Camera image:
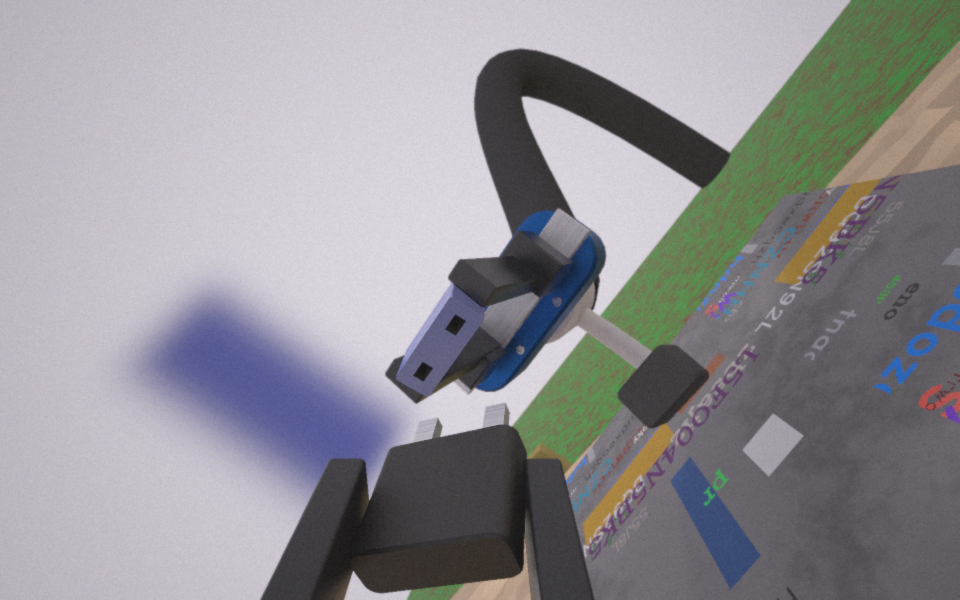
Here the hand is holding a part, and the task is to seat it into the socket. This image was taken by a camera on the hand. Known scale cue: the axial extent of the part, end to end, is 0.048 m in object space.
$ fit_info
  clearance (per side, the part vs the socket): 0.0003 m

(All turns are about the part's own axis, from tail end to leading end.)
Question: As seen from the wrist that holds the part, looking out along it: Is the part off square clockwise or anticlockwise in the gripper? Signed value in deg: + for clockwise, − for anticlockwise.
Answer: -20

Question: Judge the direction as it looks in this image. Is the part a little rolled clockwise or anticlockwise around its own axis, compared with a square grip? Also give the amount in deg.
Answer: 20° anticlockwise

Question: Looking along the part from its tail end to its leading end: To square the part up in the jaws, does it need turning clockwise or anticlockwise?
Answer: Clockwise

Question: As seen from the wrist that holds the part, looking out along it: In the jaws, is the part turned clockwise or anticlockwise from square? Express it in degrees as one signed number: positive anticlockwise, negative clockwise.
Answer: 20
